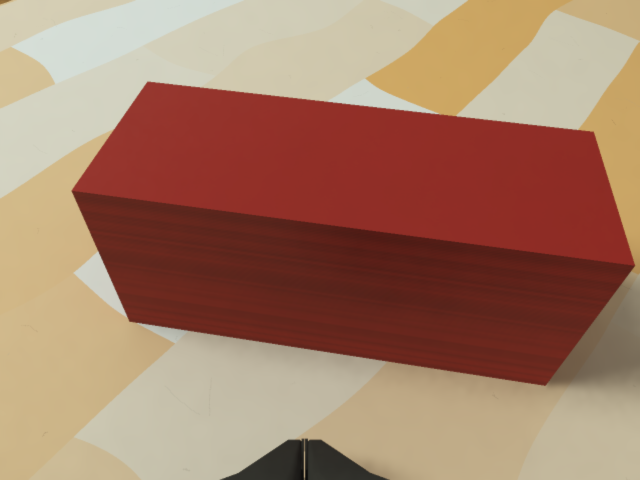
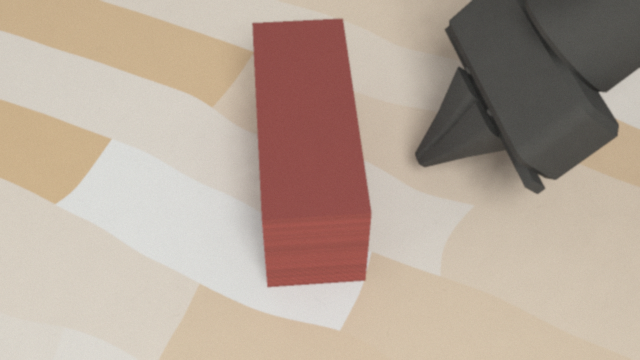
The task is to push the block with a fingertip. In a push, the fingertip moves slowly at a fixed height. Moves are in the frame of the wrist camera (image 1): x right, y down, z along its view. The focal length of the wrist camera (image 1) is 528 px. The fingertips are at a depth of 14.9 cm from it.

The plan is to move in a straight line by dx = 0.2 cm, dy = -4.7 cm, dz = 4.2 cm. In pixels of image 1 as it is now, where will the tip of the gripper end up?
(314, 272)

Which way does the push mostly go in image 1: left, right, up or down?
up

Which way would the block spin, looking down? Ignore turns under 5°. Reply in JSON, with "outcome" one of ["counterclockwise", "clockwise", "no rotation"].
{"outcome": "clockwise"}
